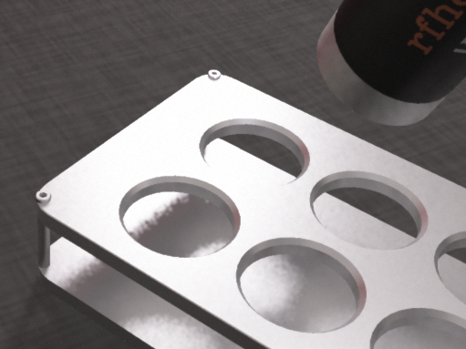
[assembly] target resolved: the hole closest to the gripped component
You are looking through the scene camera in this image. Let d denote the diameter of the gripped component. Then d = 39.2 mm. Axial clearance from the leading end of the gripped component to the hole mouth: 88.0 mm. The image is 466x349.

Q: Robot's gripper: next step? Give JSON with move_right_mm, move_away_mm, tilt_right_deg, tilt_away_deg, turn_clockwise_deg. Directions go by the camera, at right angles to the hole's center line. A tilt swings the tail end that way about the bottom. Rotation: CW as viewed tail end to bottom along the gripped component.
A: {"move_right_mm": -2.8, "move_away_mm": -3.0, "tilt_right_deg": -17, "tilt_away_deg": 14, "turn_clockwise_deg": 0}
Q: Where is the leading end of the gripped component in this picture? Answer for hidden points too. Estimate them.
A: (375, 73)
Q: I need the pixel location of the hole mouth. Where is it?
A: (301, 282)
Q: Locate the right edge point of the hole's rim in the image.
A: (360, 300)
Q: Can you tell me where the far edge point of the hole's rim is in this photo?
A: (313, 244)
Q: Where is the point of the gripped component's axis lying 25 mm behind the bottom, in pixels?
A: (421, 15)
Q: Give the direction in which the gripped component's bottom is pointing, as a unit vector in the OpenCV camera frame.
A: [-0.26, 0.41, 0.87]
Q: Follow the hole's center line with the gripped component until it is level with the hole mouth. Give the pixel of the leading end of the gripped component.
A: (310, 279)
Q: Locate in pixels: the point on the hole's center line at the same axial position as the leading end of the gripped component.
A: (364, 75)
